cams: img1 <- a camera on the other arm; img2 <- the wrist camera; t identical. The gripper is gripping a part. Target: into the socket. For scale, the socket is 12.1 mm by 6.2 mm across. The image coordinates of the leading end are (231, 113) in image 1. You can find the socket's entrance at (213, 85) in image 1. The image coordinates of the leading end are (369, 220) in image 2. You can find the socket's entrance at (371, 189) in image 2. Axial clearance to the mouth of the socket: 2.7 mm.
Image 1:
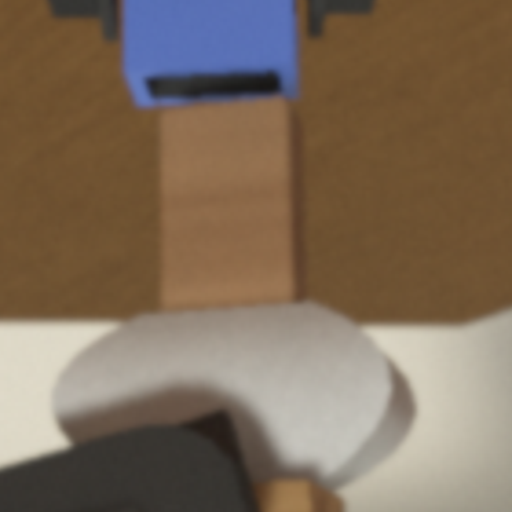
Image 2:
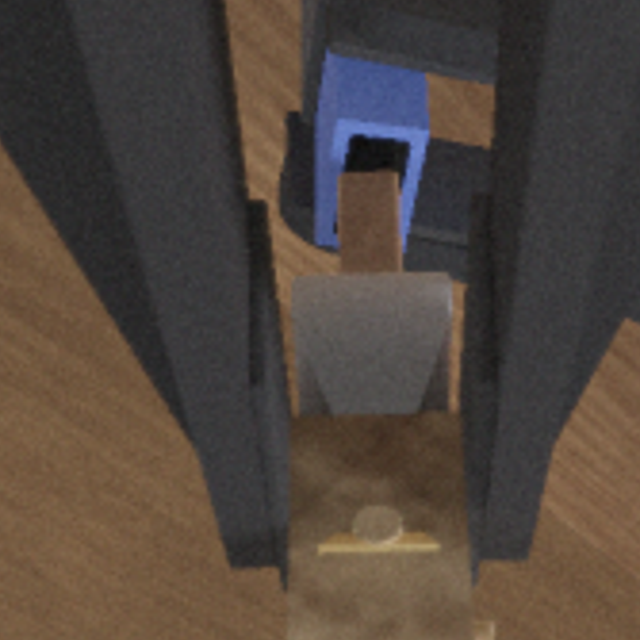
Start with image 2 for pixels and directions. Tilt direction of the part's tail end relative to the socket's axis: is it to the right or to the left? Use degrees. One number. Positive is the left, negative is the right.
0
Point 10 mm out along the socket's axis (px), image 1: (215, 193)
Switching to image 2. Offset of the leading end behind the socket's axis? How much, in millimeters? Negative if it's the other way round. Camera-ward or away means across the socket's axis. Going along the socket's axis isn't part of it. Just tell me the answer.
1.5
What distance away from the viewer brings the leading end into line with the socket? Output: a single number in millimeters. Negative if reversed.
-1.5
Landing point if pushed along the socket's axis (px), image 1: (230, 84)
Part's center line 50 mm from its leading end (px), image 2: (380, 620)
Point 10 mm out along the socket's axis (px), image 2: (373, 258)
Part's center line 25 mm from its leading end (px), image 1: (237, 391)
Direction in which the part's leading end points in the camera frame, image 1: [-0.02, -0.98, 0.20]
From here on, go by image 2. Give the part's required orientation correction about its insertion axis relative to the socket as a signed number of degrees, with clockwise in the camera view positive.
10°
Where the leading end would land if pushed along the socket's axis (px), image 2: (368, 201)
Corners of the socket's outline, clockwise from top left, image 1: (142, 76), (279, 69), (283, 93), (150, 100)
